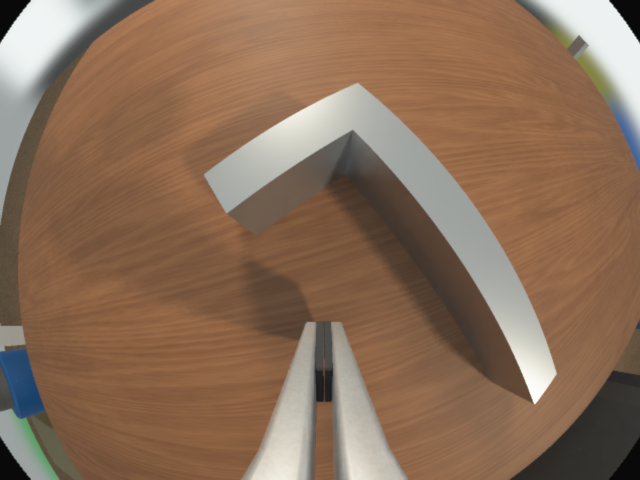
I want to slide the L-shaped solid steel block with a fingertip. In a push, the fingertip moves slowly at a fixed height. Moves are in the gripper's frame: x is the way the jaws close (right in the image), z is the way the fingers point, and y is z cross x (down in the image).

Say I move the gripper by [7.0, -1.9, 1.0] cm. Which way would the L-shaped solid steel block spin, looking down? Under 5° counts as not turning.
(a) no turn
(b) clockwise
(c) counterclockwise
c

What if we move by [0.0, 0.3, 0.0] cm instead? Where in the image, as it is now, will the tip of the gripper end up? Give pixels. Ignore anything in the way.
[323, 345]

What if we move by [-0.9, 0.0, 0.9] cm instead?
[297, 322]

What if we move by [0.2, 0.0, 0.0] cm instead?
[331, 338]
